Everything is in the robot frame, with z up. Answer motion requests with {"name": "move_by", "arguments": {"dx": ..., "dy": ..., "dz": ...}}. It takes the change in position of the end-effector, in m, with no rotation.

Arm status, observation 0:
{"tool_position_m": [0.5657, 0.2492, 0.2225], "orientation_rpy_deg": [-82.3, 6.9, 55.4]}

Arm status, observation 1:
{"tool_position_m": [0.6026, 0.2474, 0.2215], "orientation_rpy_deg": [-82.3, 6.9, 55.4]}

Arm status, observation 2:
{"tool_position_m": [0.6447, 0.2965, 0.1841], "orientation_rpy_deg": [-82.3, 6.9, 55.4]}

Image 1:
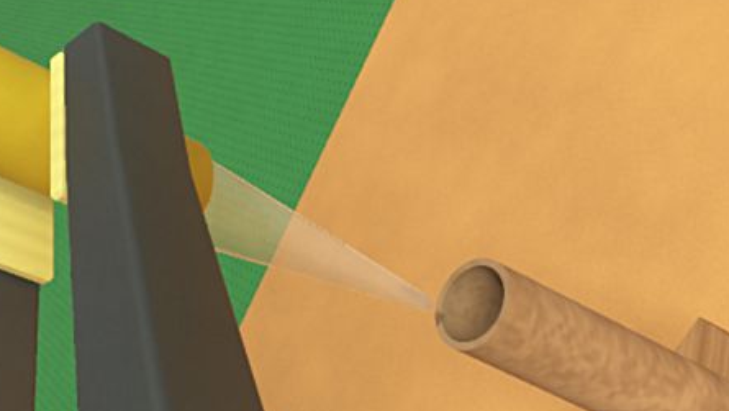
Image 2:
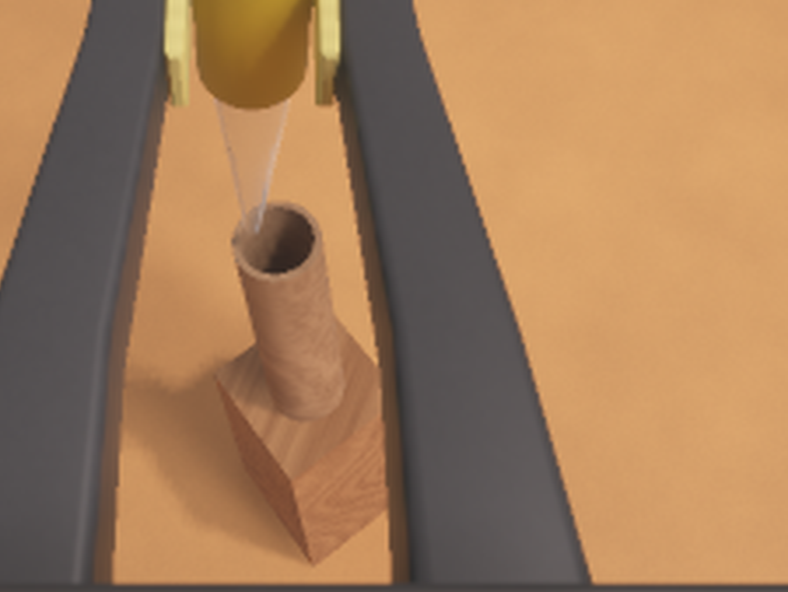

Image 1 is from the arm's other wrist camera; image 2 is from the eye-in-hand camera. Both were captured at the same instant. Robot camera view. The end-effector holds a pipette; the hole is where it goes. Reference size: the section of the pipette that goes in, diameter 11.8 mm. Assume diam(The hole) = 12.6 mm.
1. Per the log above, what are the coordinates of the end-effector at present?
[0.6447, 0.2965, 0.1841]
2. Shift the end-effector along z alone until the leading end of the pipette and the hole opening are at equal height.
{"name": "move_by", "arguments": {"dx": 0.0000, "dy": 0.0000, "dz": -0.0064}}
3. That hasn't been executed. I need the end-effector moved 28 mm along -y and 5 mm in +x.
{"name": "move_by", "arguments": {"dx": 0.0050, "dy": -0.0280, "dz": 0.0000}}
